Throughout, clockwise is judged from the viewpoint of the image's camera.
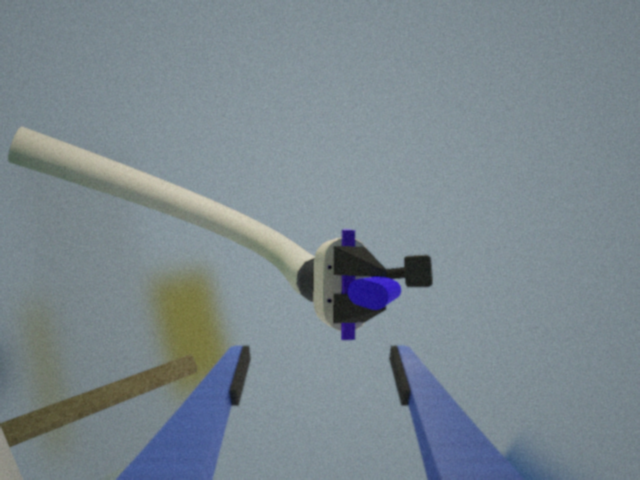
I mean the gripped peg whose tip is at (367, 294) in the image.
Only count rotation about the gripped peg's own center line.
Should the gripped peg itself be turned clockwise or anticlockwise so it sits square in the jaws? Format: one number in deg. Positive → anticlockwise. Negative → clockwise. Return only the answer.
14
